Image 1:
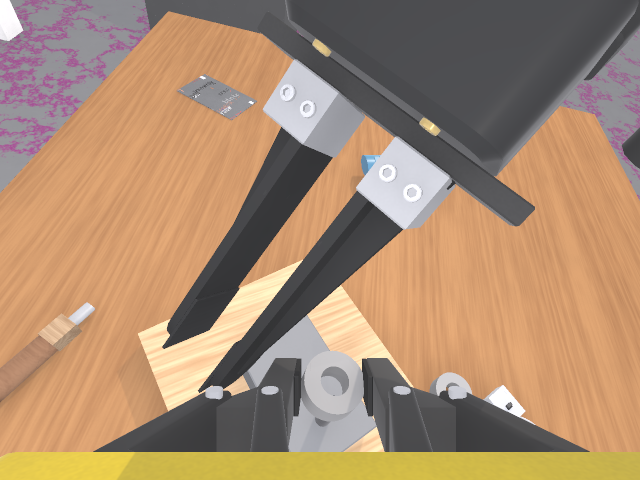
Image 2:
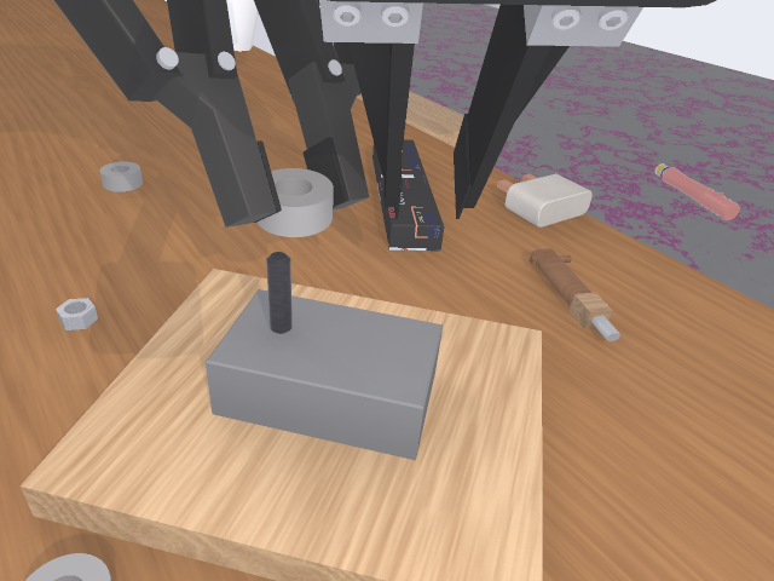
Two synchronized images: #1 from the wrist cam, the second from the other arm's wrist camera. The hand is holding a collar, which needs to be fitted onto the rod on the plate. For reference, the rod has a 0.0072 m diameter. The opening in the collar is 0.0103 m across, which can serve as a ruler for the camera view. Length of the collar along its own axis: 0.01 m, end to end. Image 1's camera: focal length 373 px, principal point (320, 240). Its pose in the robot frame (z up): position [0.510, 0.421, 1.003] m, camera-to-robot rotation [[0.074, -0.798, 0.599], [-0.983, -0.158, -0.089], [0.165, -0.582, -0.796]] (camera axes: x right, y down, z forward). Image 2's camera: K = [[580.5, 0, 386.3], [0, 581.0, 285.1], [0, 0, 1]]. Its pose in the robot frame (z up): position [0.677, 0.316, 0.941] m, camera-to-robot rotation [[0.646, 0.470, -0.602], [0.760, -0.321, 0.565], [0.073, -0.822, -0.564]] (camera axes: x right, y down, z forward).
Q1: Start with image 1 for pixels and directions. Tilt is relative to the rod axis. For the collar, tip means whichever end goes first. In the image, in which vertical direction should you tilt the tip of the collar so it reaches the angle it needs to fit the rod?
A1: Up
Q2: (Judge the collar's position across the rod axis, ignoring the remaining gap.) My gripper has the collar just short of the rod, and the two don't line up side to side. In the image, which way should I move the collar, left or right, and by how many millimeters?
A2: Right, 4.5 mm
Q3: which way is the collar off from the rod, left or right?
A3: left
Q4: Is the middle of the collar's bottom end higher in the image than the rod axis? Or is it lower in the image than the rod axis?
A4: higher
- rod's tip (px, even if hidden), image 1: (334, 404)
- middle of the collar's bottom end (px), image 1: (328, 389)
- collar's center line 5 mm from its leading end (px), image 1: (331, 385)
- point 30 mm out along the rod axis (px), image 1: (351, 383)
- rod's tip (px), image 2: (278, 255)
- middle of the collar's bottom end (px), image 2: (294, 216)
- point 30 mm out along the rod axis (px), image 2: (274, 160)
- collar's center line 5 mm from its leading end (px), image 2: (294, 201)
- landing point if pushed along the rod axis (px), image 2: (295, 253)
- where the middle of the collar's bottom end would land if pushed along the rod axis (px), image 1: (323, 398)
